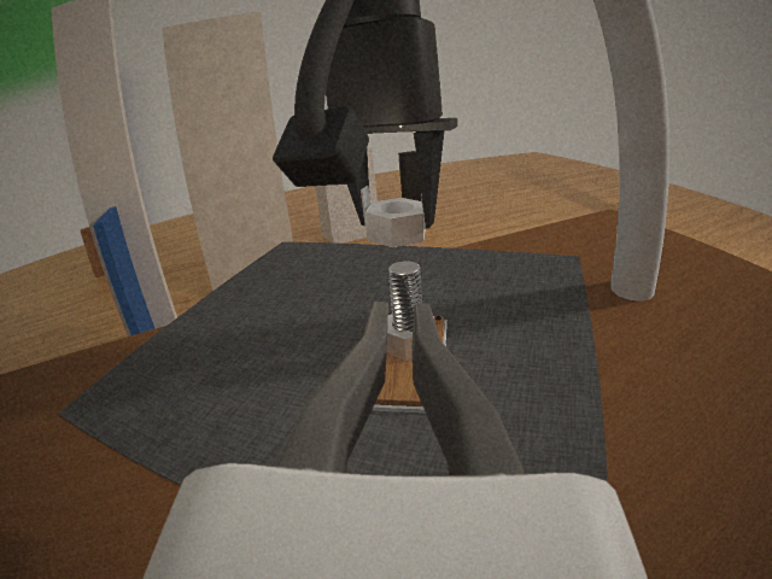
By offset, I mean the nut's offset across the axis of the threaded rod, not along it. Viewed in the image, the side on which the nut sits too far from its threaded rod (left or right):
Left
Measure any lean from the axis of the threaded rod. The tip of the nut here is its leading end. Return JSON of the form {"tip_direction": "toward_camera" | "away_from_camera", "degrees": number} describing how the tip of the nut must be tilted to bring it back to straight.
{"tip_direction": "toward_camera", "degrees": 3}
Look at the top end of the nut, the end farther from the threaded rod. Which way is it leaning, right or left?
Right
